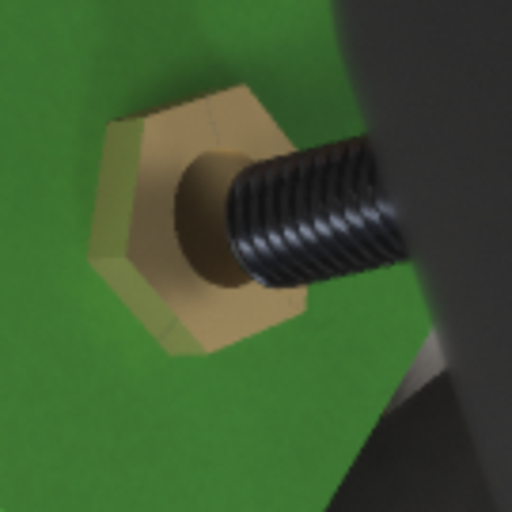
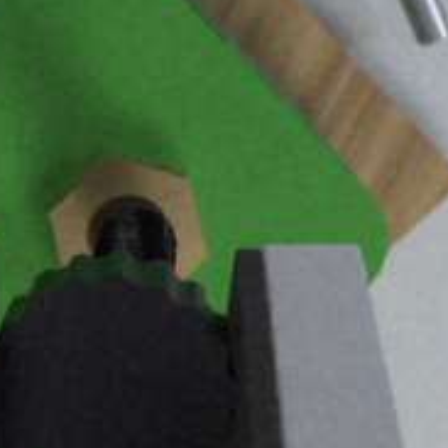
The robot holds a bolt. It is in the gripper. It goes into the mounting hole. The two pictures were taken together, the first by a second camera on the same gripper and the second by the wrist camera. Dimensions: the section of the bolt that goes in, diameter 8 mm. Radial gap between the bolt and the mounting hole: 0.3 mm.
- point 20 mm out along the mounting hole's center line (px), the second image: x=139, y=293
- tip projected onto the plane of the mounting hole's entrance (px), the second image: x=135, y=233
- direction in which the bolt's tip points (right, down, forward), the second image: [0.10, -0.20, 0.98]
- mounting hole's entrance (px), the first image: x=227, y=217
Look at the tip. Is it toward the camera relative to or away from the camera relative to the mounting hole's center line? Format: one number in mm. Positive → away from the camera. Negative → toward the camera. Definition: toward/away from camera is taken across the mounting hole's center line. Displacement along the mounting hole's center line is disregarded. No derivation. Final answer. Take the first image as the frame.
0.2
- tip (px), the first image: x=269, y=226
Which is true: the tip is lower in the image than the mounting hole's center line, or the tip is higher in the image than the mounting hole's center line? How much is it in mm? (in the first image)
lower, 0.8 mm
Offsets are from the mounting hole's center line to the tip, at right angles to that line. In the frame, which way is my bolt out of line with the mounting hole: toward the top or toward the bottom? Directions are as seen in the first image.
bottom
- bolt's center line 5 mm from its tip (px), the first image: x=327, y=212
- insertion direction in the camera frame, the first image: [-0.79, 0.03, 0.61]
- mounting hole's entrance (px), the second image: x=128, y=235
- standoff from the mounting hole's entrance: 3.3 mm
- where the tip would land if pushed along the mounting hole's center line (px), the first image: x=231, y=230
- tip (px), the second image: x=137, y=241
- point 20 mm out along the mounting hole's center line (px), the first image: x=473, y=193
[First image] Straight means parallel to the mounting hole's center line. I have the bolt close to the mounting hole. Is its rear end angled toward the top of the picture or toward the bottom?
Top
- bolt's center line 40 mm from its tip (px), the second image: x=113, y=375
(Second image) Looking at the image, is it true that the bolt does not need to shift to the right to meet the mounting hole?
Yes
